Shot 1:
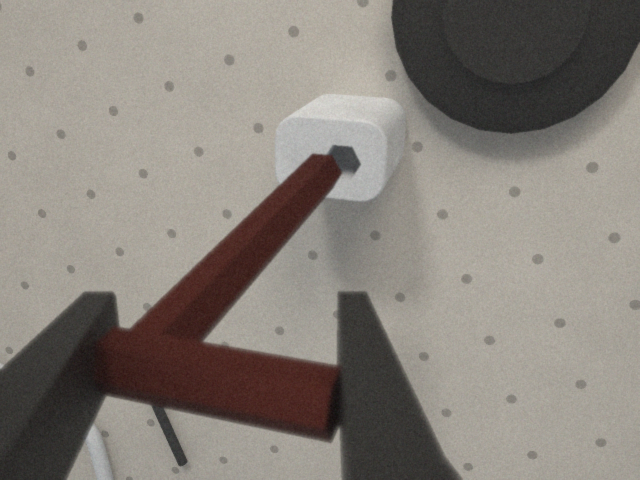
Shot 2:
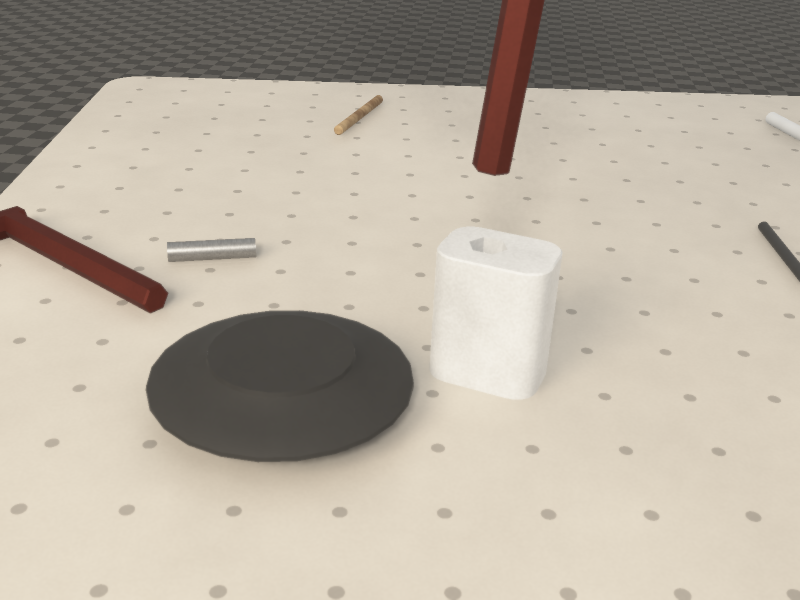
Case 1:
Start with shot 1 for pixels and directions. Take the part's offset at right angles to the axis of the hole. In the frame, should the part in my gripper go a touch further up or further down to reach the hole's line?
down
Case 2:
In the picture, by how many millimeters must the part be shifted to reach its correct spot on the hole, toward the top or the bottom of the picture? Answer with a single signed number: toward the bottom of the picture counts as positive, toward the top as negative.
+3.6 mm
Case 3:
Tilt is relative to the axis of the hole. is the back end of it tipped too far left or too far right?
left
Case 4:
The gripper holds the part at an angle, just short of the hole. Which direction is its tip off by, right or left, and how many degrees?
Right, 4 degrees
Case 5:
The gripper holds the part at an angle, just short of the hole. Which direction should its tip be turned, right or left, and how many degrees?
Left, 4 degrees
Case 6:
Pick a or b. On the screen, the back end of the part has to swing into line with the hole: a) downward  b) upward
b
